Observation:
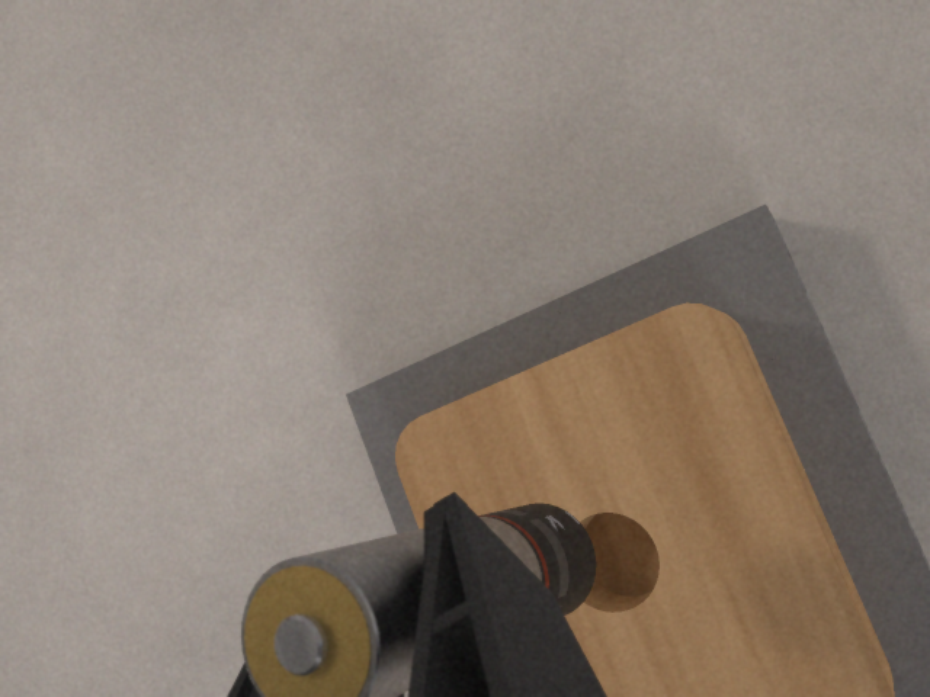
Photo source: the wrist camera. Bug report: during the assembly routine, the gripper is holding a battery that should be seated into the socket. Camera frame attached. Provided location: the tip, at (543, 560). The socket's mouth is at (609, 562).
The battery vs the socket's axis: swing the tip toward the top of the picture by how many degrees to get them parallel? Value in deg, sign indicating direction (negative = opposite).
1

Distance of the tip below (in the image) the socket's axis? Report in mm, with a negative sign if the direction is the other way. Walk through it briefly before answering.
Tip at (543, 560), socket at (609, 562)
Gap along the axis ≈ 31.0 mm
Pushed straight in, it lands at (600, 527)
Its miss has a component of 34.0 px toward the top of the picture
Scale that way ≈ 6.65 px/mm
Offset = 34.0 / 6.65 = 5.1 mm
Final answer: -5.1
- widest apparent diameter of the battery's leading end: 117 px
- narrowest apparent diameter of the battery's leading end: 103 px
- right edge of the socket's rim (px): (659, 565)
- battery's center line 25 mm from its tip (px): (447, 593)
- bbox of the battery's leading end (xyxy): [492, 503, 597, 618]
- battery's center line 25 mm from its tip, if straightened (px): (475, 599)
